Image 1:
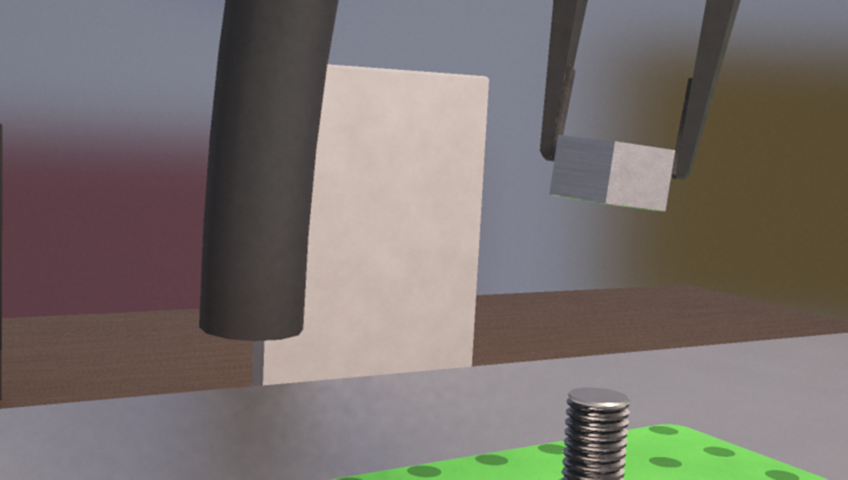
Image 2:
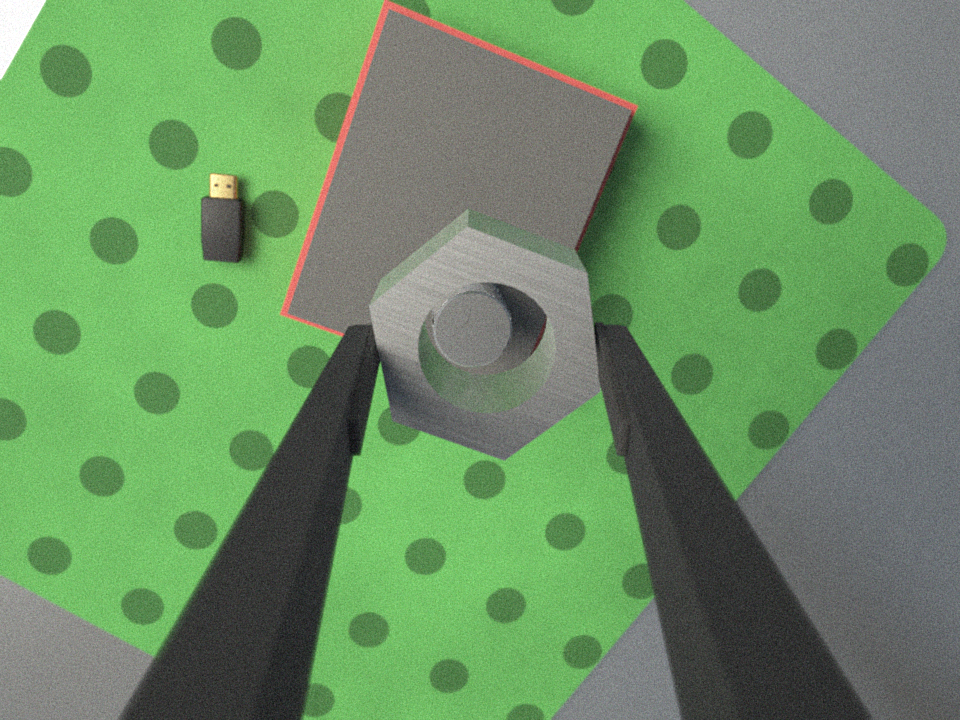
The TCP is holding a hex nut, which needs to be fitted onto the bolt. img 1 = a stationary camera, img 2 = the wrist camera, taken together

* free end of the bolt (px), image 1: (598, 395)
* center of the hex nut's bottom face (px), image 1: (607, 202)
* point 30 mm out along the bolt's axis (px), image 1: (605, 299)
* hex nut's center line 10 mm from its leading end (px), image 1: (613, 167)
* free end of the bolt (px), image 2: (473, 330)
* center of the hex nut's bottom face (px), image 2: (486, 317)
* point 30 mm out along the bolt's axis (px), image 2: (481, 364)
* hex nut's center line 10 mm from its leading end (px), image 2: (486, 335)
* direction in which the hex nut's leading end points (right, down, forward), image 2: [0.00, -0.33, 0.94]
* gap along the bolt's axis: 61.0 mm
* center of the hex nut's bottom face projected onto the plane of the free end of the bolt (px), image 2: (466, 259)
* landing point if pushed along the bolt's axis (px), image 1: (592, 409)

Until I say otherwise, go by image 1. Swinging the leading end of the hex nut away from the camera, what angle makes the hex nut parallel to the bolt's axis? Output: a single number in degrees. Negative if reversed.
2

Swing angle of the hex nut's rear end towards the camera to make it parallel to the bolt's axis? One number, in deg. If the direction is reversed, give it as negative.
2

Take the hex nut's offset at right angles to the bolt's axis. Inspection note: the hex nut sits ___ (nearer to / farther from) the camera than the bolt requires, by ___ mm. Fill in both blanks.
Nearer to, 17.2 mm

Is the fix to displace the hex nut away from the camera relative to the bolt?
Yes

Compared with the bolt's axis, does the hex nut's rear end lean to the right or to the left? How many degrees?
4° right

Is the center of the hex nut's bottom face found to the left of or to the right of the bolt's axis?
left

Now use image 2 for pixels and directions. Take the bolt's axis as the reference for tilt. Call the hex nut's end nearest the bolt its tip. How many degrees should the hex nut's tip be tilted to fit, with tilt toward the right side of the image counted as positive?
-4°

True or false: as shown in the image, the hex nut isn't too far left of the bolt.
False
